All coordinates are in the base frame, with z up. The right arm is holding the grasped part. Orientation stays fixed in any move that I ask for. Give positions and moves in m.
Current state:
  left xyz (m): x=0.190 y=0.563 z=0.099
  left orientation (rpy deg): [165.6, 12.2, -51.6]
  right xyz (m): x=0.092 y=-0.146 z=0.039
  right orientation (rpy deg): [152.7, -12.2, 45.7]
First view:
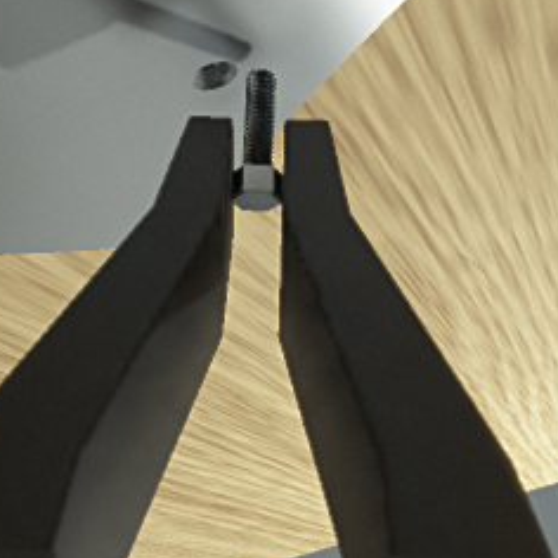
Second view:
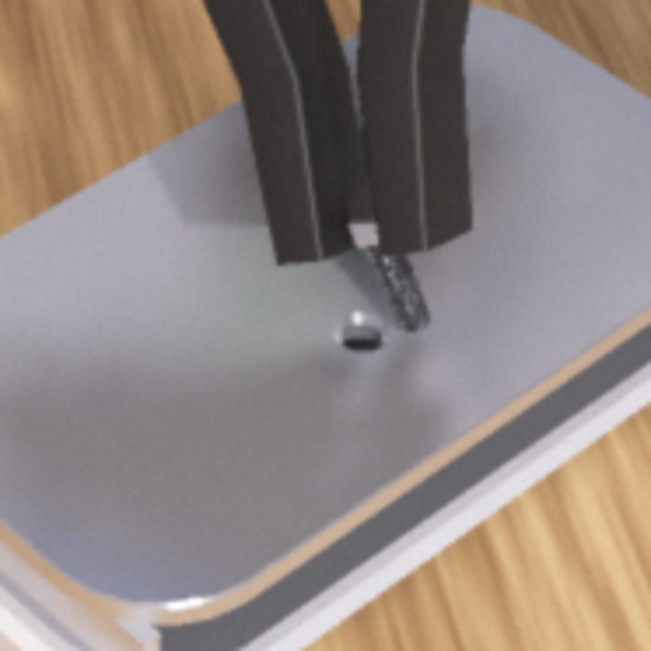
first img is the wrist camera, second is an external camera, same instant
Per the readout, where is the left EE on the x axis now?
0.190 m
